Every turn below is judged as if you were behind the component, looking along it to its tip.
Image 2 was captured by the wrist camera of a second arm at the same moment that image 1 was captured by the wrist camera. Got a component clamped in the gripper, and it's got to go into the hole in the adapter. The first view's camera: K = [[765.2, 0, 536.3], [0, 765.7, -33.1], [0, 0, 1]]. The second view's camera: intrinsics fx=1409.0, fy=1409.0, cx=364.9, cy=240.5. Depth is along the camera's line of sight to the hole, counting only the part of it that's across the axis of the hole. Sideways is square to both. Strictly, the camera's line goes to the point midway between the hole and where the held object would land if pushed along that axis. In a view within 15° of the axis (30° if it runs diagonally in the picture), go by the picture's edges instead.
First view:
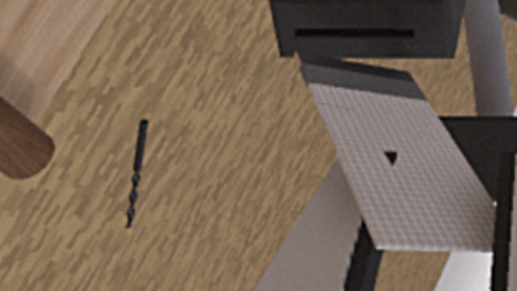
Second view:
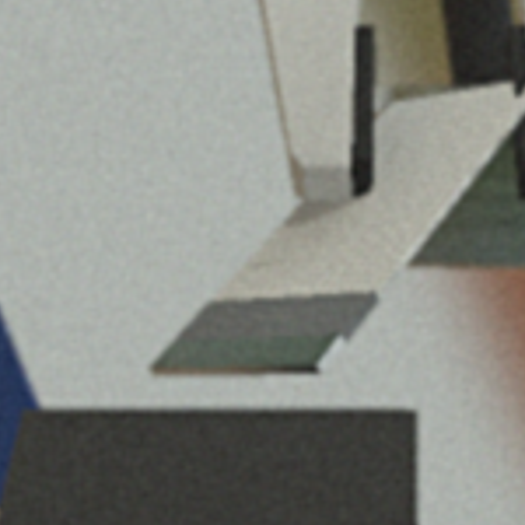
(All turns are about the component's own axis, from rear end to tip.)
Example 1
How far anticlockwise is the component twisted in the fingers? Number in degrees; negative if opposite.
-28
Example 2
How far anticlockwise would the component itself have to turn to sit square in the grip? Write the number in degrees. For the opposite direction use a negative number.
28
